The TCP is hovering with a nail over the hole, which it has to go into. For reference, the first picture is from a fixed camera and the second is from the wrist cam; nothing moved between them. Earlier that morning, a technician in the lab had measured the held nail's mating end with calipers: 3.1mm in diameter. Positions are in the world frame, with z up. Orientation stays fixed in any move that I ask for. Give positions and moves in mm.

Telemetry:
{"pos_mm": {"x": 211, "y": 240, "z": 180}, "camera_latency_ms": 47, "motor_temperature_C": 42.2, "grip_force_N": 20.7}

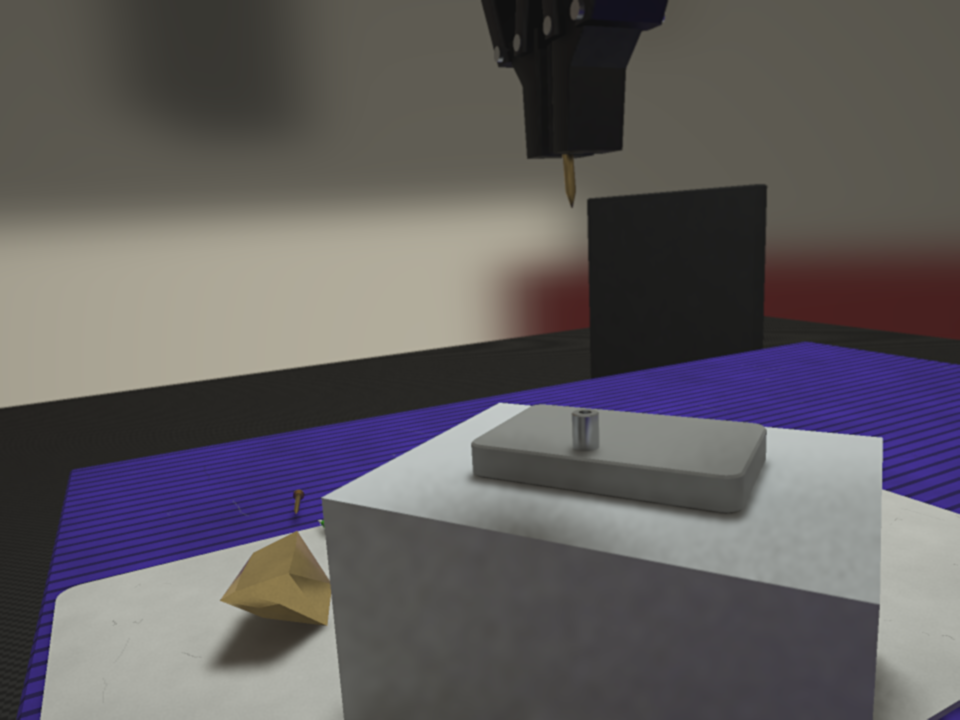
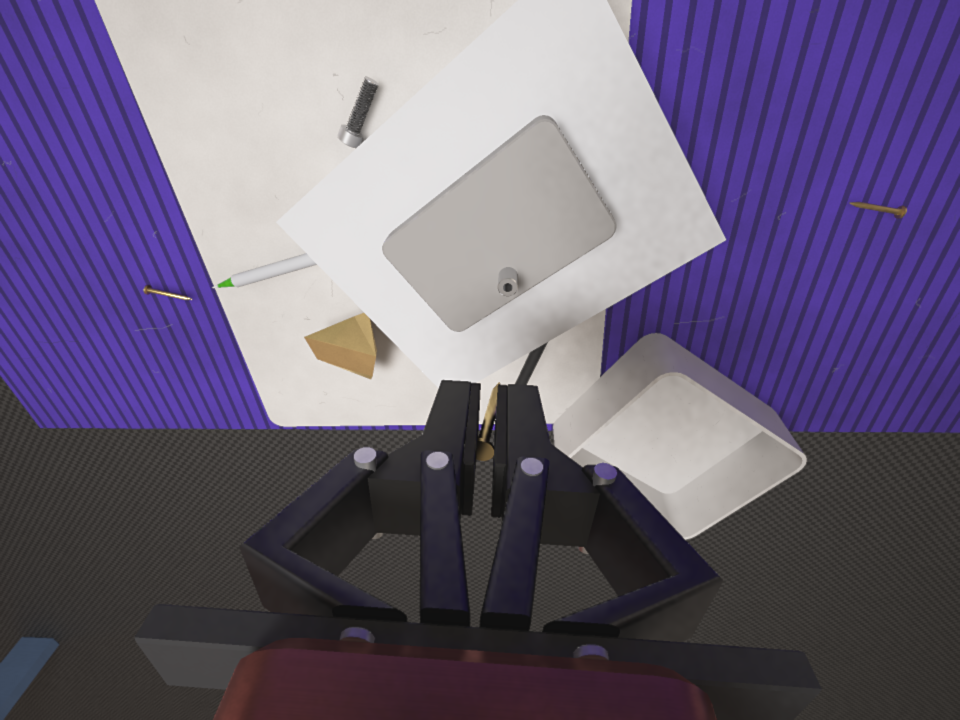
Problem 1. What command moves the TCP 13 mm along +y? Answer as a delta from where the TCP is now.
{"x": 0, "y": 13, "z": 0}
